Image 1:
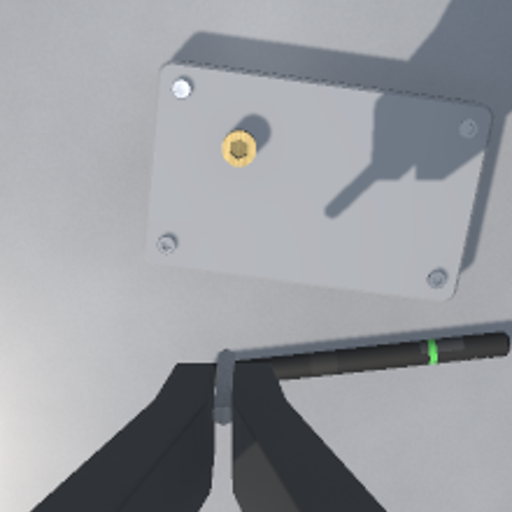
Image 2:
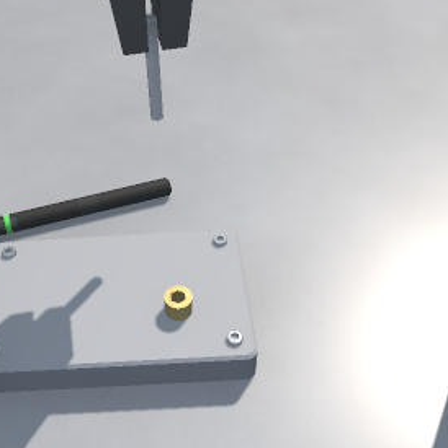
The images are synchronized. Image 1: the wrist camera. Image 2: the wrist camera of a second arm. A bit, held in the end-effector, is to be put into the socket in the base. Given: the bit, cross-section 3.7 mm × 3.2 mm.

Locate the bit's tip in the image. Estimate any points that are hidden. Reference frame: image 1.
(226, 357)
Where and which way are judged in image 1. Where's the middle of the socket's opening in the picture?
(239, 149)
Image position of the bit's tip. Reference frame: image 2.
(157, 117)
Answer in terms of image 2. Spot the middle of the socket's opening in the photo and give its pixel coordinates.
(178, 296)
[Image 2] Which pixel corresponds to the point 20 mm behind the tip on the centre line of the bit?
(152, 57)
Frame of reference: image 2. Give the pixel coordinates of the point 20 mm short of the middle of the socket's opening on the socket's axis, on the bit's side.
(175, 245)
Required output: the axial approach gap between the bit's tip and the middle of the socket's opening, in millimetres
32.7
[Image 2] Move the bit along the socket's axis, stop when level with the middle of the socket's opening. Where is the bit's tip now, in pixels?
(162, 202)
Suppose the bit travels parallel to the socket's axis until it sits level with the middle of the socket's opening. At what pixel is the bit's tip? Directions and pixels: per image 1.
(230, 311)
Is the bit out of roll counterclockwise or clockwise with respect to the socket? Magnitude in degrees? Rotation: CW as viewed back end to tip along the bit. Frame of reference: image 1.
Hard to tell from this view: somewhere between 12° clockwise and 19° counterclockwise. A closer look or another angle would help.
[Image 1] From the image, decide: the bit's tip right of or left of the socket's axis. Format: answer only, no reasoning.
left
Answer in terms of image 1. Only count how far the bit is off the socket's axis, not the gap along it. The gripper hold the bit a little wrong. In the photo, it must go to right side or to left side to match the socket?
Right side
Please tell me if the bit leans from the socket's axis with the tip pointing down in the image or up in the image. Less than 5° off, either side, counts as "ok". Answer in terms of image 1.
ok
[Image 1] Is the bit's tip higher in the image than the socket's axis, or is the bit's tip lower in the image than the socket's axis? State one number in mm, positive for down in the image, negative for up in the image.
35.6
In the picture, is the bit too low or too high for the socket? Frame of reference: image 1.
It's too low in the picture.
